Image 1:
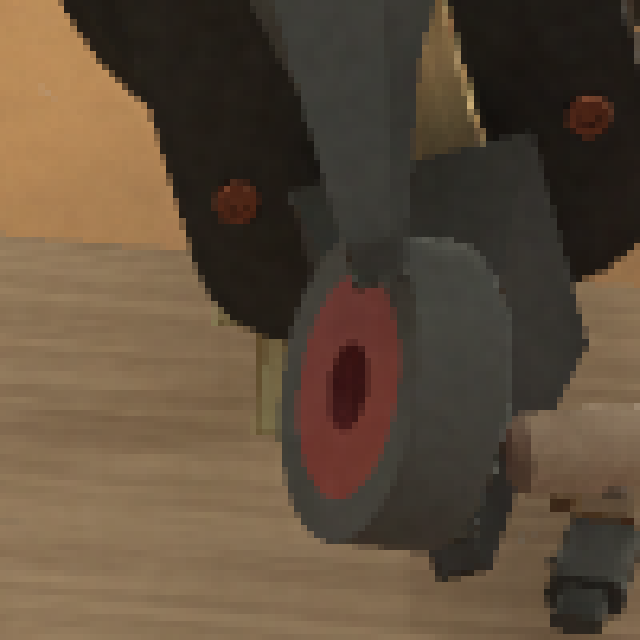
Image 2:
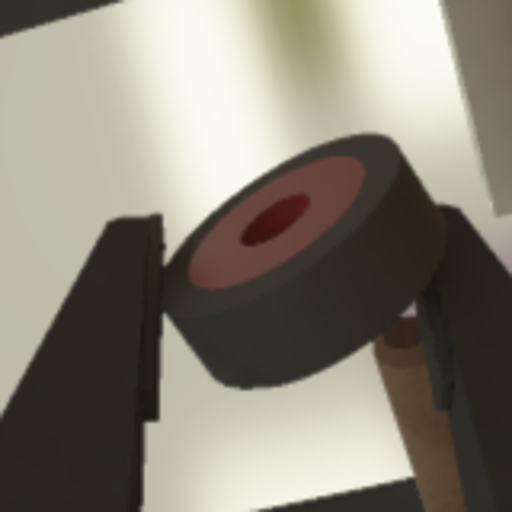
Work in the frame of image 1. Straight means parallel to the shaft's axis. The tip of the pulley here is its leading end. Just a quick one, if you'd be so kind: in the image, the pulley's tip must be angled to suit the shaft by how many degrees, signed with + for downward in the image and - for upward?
-10°
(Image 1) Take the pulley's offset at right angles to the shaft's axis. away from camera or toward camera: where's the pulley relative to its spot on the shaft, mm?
toward camera, 4.0 mm
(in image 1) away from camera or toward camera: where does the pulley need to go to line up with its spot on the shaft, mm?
away from camera, 4.0 mm
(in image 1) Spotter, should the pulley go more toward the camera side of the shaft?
No
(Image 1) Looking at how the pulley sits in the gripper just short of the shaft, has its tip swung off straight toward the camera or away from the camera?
Its tip has swung 15° away from the camera.
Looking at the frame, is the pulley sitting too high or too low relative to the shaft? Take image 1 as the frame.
Too high
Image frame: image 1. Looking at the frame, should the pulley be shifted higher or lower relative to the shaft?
Lower
